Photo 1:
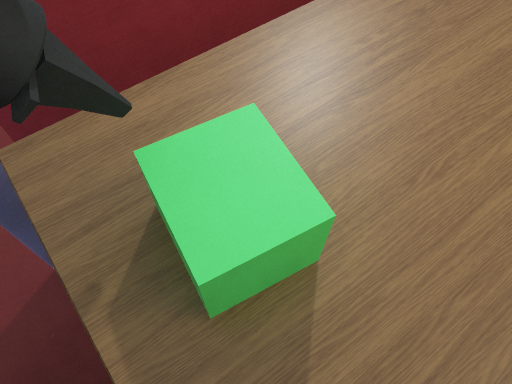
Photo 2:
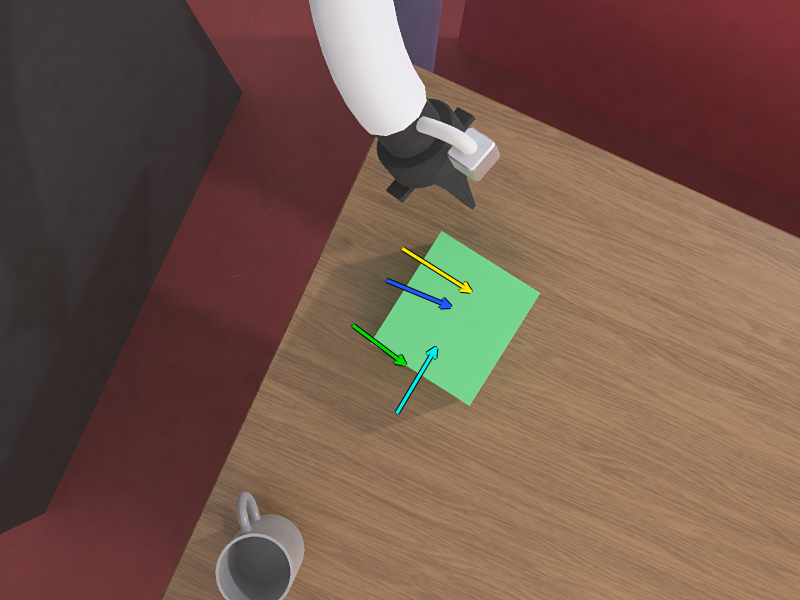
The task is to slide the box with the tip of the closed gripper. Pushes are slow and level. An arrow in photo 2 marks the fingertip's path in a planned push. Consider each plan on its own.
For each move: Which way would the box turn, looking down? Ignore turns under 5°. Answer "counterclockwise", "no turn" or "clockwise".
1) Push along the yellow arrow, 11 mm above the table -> clockwise
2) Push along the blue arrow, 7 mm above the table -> clockwise
